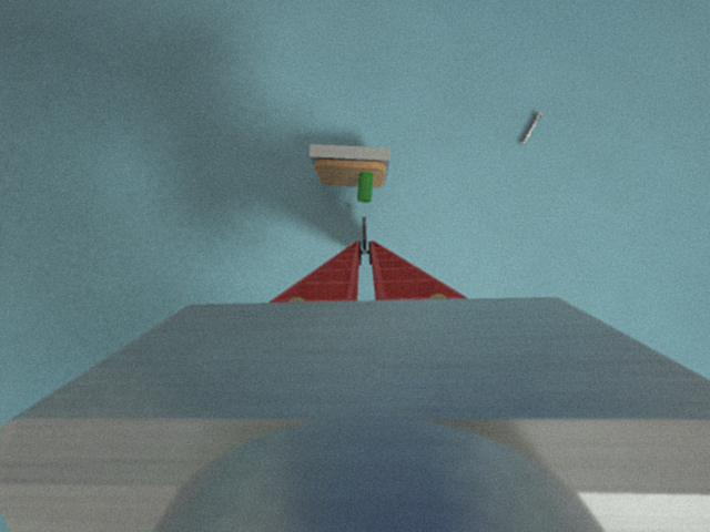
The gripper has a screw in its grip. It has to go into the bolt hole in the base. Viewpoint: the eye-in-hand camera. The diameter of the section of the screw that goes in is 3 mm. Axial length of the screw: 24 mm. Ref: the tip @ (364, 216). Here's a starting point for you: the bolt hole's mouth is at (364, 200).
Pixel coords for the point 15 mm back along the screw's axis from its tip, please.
(364, 239)
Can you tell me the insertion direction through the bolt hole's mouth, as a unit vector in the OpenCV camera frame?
[0.07, -1.00, 0.06]
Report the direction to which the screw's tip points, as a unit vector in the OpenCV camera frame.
[-0.02, -1.00, 0.06]
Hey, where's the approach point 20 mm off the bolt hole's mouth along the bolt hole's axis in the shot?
(361, 233)
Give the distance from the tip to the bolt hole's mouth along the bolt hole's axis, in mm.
7.2 mm
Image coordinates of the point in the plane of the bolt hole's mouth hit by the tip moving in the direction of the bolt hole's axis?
(364, 205)
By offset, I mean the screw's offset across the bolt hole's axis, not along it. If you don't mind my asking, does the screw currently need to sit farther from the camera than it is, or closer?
closer
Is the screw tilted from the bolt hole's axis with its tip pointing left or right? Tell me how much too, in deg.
left, 6°
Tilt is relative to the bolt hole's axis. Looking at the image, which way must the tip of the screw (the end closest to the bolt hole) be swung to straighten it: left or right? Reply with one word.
right
